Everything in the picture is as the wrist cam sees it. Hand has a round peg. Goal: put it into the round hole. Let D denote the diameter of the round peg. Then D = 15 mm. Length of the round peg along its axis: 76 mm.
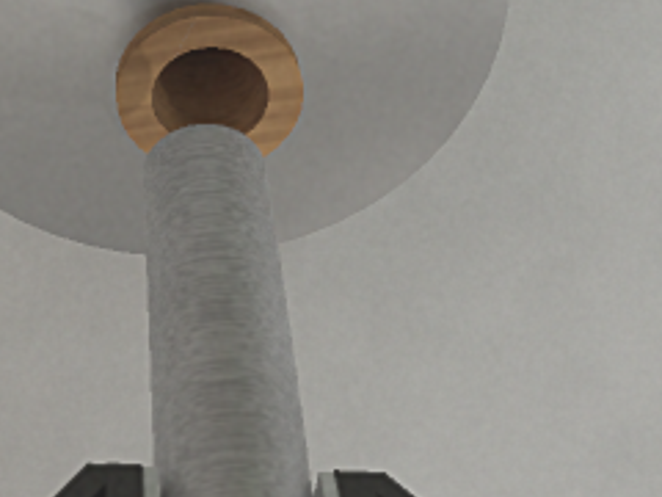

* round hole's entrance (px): (210, 97)

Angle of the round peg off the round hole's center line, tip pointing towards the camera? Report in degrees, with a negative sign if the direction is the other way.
3
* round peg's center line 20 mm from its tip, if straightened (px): (216, 278)
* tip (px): (204, 173)
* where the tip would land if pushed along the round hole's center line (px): (194, 96)
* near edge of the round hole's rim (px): (203, 47)
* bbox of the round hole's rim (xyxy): [151, 47, 268, 145]
